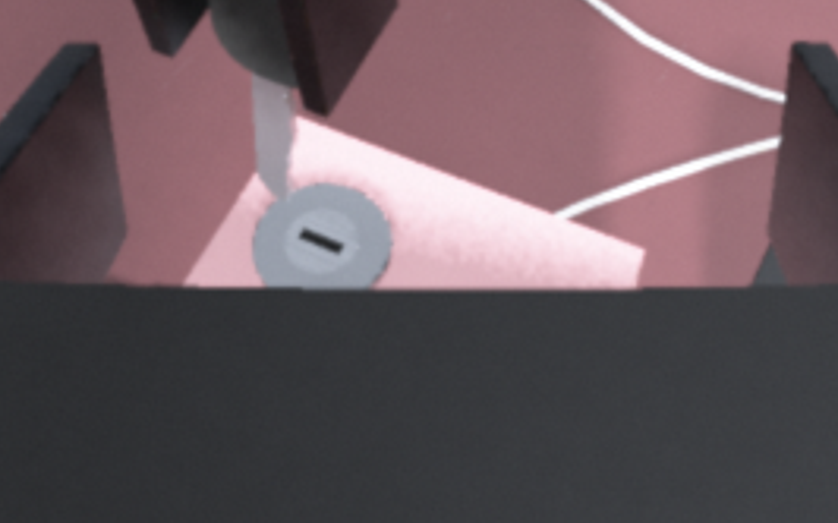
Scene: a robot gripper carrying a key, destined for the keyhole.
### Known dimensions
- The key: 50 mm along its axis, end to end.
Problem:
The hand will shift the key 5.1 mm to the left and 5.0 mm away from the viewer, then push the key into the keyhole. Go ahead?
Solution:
Not yet. That move goes the wrong way. Tilt the key's top 7.6 degrees to the left and 8.1 degrees toward the viewer, pivoting on its leading end. Move the key 5.1 mm to the right and 5.0 mm away from the viewer. Then guide it straight in.

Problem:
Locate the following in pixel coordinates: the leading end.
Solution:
(282, 195)

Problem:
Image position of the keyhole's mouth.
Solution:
(321, 241)

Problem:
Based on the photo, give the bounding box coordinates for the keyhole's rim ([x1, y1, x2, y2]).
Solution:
[297, 227, 345, 255]

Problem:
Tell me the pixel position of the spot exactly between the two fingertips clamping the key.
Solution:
(275, 30)

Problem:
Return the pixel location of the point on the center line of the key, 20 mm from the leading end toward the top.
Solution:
(278, 112)

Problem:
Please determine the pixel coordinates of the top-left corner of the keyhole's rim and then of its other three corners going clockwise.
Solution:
(304, 227), (345, 244), (338, 255), (297, 237)

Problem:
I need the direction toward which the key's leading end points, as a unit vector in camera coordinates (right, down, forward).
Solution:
[-0.09, 0.70, 0.71]

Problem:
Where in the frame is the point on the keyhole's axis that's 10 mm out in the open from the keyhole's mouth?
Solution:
(315, 214)

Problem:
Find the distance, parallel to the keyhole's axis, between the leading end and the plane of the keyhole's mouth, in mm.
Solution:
26.6 mm

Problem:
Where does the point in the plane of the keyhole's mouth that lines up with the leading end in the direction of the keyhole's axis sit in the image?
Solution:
(301, 268)
